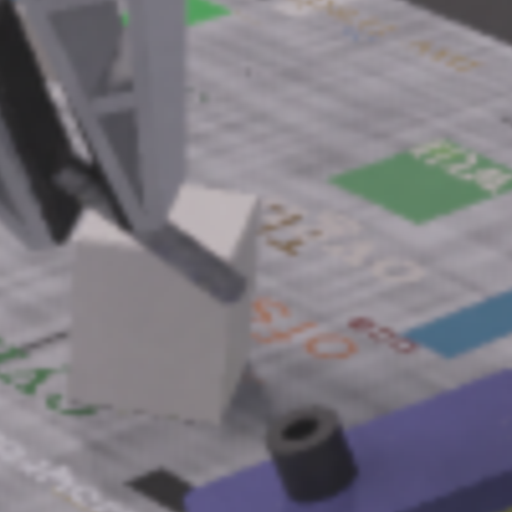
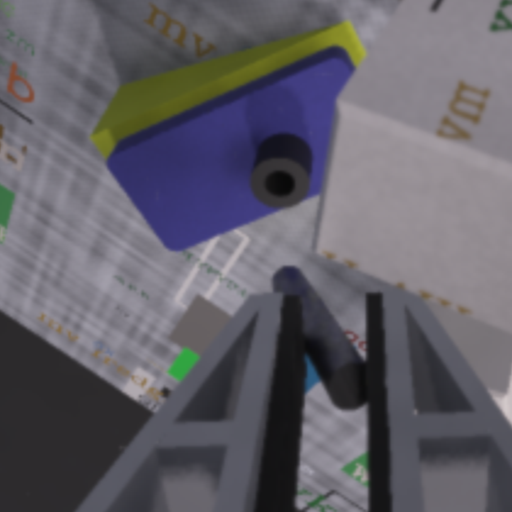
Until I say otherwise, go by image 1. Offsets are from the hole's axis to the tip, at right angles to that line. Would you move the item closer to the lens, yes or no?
Yes
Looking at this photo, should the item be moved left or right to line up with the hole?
It should be moved right.
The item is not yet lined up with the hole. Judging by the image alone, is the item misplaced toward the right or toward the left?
Toward the left
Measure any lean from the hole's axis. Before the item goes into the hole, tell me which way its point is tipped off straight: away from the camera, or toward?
Away
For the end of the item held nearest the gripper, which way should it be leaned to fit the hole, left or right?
right
